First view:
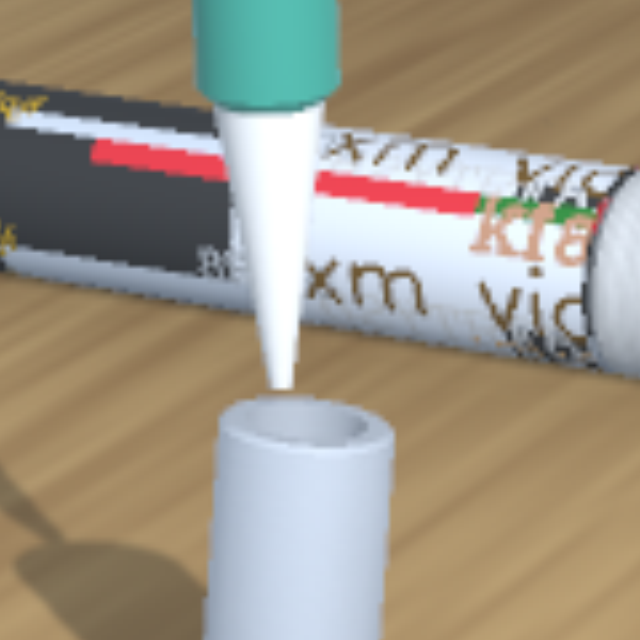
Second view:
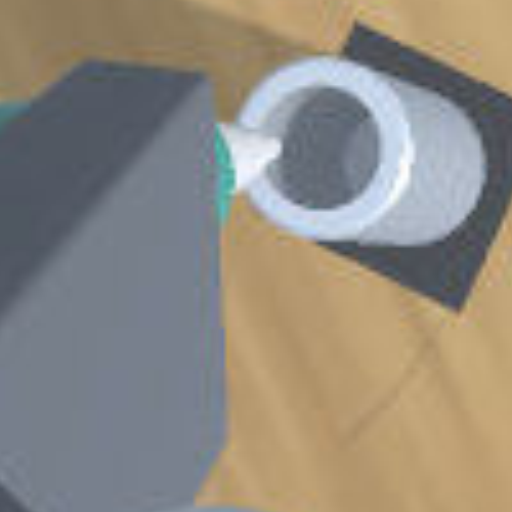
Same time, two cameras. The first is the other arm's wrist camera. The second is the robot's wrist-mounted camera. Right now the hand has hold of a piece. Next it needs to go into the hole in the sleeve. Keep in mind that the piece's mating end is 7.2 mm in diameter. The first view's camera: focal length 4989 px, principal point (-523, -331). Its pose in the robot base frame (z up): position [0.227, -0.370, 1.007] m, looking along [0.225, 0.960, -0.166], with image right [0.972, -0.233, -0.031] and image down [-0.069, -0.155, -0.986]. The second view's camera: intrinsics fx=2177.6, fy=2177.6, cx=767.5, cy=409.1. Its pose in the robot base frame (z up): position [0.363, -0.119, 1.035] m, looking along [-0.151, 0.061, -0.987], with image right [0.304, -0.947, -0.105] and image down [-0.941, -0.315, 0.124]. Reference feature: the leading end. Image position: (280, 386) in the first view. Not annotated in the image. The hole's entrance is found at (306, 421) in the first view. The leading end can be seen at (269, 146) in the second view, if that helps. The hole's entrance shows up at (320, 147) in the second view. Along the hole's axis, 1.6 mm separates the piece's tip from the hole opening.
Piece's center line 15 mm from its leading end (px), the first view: (271, 167)
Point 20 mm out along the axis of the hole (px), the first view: (328, 122)
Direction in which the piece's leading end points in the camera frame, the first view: [0.08, 0.97, 0.22]
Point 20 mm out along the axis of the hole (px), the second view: (215, 124)
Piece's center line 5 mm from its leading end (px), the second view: (243, 152)
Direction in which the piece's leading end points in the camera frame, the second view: [0.08, -0.19, 0.98]
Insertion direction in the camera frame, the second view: [0.07, -0.06, 1.00]
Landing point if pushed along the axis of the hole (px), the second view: (277, 148)
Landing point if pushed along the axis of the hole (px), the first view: (279, 409)

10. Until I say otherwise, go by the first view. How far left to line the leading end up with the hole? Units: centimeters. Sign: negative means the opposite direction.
-0.2

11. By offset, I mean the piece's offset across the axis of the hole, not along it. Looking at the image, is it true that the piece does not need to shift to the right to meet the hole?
No

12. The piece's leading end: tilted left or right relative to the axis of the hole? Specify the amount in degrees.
Right, 5.9°

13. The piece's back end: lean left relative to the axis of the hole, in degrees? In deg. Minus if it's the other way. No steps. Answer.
5.9

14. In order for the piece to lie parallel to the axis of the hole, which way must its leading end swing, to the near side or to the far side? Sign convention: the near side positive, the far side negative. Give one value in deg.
4.7

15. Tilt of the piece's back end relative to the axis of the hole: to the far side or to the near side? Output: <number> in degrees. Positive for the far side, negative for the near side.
-4.7

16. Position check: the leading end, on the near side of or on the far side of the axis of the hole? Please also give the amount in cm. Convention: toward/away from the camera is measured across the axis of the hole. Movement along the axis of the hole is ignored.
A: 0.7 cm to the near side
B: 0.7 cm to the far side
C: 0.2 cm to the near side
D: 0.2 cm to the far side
D

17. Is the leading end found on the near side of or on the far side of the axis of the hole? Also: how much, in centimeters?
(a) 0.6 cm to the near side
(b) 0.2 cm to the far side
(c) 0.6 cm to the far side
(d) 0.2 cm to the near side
b

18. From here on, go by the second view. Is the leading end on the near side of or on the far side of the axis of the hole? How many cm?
Far side, 0.3 cm

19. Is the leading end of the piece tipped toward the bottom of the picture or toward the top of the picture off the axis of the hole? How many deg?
Up, 7.5°

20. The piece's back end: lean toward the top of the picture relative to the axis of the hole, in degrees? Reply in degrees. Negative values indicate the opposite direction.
-7.5

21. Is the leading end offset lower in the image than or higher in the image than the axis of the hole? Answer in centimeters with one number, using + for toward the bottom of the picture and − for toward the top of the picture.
0.1
